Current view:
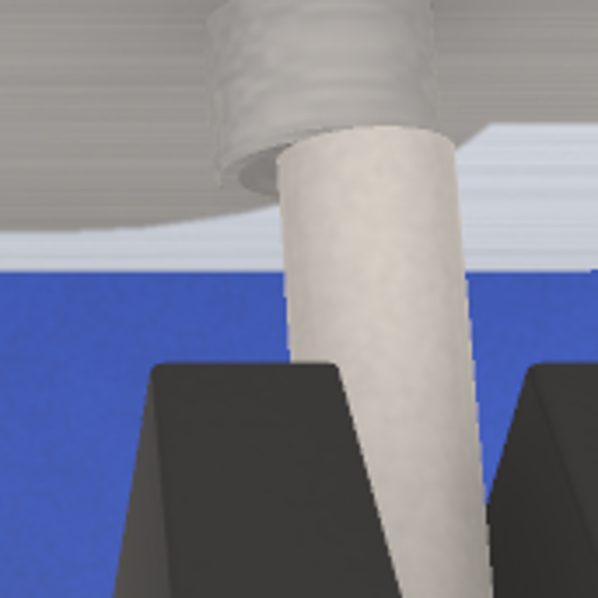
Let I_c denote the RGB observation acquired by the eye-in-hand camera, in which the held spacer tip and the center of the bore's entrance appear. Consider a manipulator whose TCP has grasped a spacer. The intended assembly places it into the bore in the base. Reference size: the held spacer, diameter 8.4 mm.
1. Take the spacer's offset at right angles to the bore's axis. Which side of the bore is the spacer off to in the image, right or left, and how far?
Right, 1.9 mm

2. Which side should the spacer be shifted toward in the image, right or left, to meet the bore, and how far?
Left, 1.9 mm

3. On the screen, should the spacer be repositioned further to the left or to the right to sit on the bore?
It should be repositioned further to the left.

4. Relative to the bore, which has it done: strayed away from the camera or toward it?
toward

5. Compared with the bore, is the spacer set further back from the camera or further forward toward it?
Further forward

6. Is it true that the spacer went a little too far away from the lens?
No
